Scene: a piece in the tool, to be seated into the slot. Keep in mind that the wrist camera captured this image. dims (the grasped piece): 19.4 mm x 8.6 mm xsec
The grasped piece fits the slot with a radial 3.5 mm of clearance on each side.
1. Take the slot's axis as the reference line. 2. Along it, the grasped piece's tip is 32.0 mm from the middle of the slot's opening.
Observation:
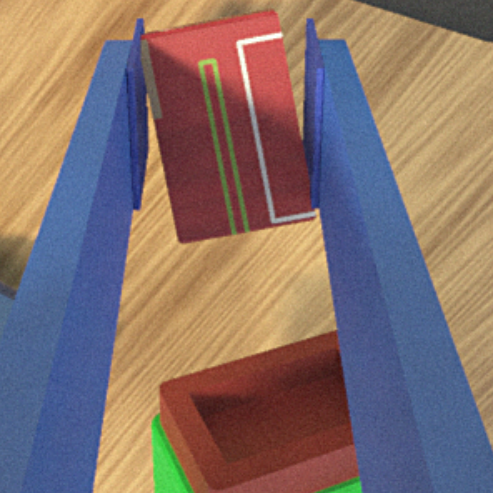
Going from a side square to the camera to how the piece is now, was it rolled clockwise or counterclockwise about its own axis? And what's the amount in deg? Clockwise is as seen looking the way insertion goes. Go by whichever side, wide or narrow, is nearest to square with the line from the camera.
clockwise, 3°
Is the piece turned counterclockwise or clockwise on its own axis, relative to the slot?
clockwise
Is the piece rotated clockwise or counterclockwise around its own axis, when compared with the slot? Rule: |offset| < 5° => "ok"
clockwise
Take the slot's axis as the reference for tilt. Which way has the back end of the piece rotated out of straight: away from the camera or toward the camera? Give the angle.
Away from the camera, 18°
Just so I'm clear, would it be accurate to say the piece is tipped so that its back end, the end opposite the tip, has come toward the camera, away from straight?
No
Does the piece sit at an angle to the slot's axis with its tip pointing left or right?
right
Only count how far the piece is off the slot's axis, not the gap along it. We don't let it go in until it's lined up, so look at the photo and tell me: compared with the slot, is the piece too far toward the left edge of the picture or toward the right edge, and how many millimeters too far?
Toward the left edge, 6 mm
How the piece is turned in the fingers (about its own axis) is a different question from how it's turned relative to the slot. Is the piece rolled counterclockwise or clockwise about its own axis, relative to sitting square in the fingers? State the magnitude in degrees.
clockwise, 2°
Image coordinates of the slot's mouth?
[285, 401]
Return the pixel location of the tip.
[247, 225]
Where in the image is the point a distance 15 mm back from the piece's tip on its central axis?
[227, 123]
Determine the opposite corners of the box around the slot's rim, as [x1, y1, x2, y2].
[187, 347, 385, 464]
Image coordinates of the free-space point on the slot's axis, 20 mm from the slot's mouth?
[288, 297]
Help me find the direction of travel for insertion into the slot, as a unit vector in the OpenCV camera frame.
[0.00, 0.91, 0.42]
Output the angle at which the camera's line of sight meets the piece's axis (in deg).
75°
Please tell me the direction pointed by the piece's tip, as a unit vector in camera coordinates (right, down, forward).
[0.19, 0.98, 0.10]
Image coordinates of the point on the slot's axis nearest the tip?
[290, 228]
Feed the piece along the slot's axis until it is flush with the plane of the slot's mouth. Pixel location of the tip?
[246, 398]
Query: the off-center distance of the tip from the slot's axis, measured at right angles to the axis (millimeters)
6 mm
